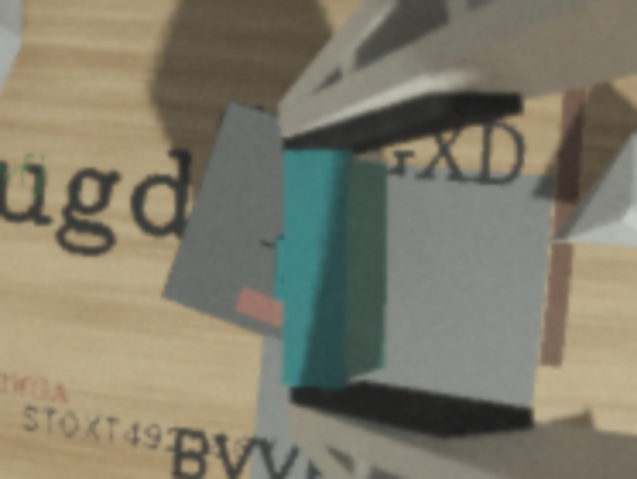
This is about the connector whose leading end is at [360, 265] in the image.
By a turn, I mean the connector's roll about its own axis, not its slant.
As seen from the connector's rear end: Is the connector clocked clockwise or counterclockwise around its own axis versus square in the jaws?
clockwise
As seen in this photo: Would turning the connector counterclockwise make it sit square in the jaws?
yes
